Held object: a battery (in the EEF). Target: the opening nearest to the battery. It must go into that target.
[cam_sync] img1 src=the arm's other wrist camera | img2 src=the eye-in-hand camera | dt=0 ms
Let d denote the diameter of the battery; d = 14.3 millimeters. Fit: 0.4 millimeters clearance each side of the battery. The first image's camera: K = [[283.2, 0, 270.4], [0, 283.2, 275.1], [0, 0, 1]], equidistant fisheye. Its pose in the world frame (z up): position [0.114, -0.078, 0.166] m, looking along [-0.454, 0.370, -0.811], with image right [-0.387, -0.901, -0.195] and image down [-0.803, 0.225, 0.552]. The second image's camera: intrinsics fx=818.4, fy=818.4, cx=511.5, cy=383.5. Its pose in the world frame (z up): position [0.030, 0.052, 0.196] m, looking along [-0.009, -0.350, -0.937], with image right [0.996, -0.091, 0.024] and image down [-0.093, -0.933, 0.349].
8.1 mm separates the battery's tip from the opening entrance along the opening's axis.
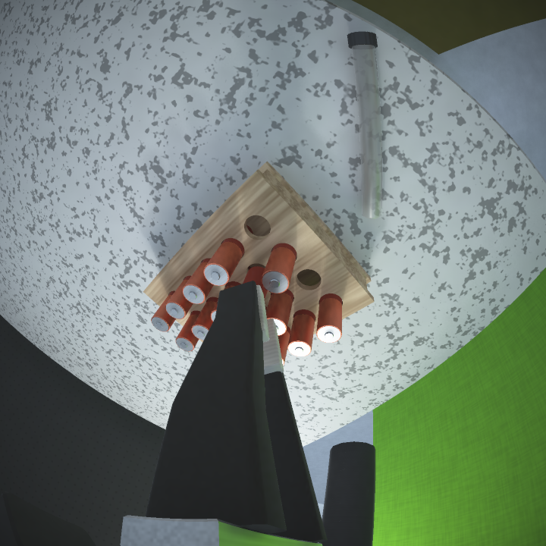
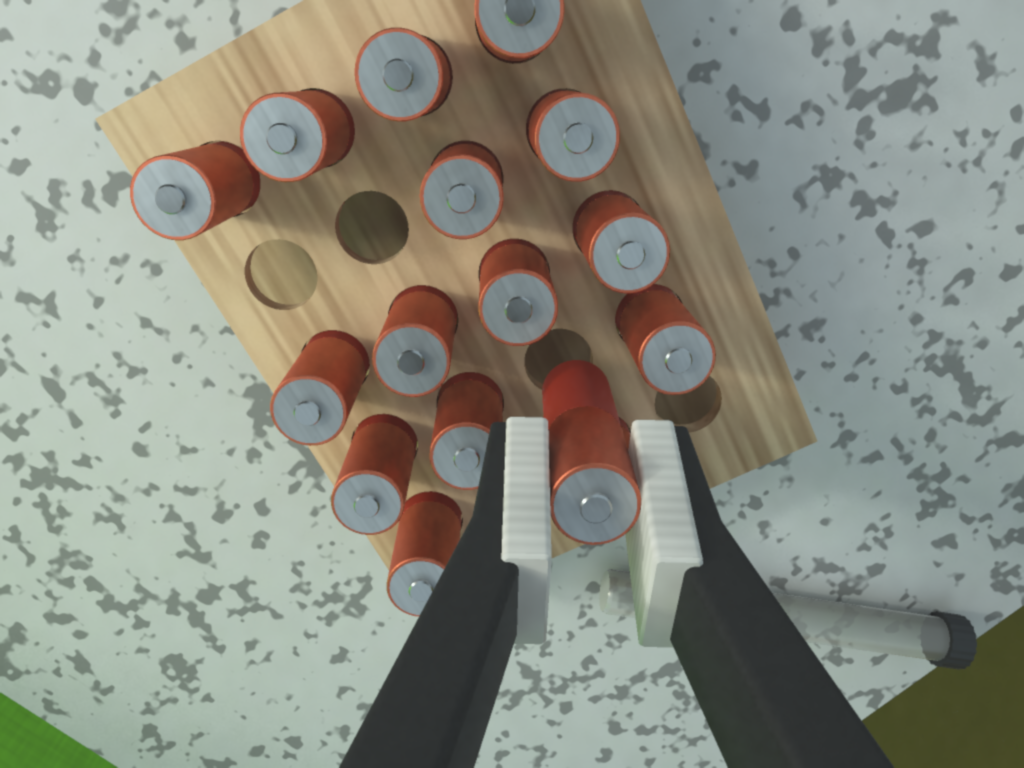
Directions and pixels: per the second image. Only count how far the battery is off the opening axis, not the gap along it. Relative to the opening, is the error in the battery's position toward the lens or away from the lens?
Away from the lens
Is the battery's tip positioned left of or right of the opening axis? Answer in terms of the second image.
right
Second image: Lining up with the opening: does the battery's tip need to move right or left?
left
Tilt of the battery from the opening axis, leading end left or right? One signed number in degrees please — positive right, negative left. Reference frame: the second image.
2
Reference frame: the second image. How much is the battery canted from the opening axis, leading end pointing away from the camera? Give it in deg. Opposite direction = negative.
1
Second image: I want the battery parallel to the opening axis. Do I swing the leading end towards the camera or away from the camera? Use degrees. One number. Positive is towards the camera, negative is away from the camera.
1
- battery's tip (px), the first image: (259, 276)
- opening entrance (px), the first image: (258, 274)
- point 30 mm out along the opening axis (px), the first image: (244, 305)
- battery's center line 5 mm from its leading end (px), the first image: (257, 281)
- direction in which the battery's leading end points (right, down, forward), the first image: [0.19, -0.58, 0.79]
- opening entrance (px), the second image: (558, 361)
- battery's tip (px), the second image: (575, 391)
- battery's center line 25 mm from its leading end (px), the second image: (584, 439)
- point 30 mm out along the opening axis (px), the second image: (571, 414)
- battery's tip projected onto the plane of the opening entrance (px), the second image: (572, 378)
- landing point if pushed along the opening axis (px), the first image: (262, 268)
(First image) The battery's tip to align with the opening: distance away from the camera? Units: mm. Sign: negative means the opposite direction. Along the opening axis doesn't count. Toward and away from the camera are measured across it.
4.8
